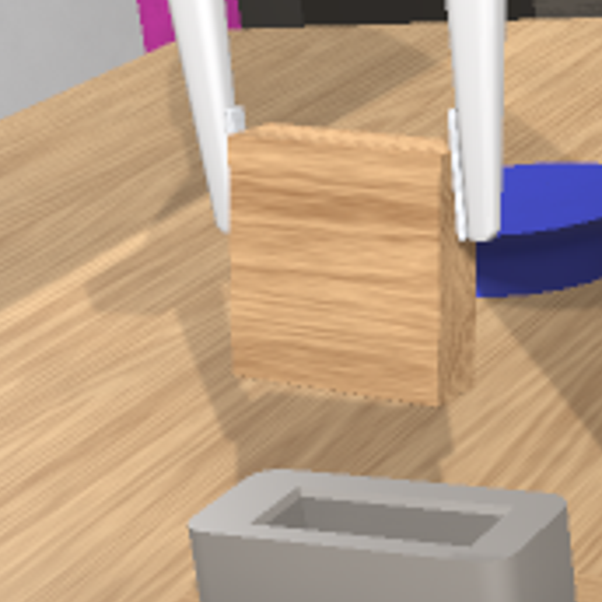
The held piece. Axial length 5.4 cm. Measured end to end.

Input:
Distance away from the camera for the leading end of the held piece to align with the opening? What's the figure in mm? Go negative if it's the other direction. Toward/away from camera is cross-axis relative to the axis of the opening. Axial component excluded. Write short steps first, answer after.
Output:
Leading end at (352, 382), opening at (380, 515)
Gap along the axis ≈ 32.8 mm
Pushed straight in, it lands at (370, 517)
Its miss has a component of 1.1 px nearer to the camera
Scale that way ≈ 1.69 px/mm
Offset = 1.1 / 1.69 = 0.7 mm
=> 0.7
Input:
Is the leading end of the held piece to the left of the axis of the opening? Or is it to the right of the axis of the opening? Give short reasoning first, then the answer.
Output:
Leading end at (352, 382), opening at (380, 515)
Gap along the axis ≈ 32.8 mm
Pushed straight in, it lands at (370, 517)
Its miss has a component of 10.3 px to the left
Scale that way ≈ 4.42 px/mm
Offset = 10.3 / 4.42 = 2.3 mm
=> Left
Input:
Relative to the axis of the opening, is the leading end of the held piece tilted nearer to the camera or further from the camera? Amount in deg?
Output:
Nearer, 3°
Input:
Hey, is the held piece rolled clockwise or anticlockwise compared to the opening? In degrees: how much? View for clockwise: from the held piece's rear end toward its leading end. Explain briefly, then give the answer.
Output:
Across its leading end, its midline runs from (252, 366) to (456, 398)
Matched to the opening, that would run from (252, 366) to (456, 397)
So it's rolled about 0°
=> 0°
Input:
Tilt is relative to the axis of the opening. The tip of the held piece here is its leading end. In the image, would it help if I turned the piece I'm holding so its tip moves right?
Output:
Yes
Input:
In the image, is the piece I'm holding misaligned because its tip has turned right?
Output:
No
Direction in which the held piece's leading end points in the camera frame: [0.01, 0.95, 0.33]
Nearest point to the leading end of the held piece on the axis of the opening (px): (362, 379)
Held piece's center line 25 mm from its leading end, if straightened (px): (337, 274)
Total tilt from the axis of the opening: 8°
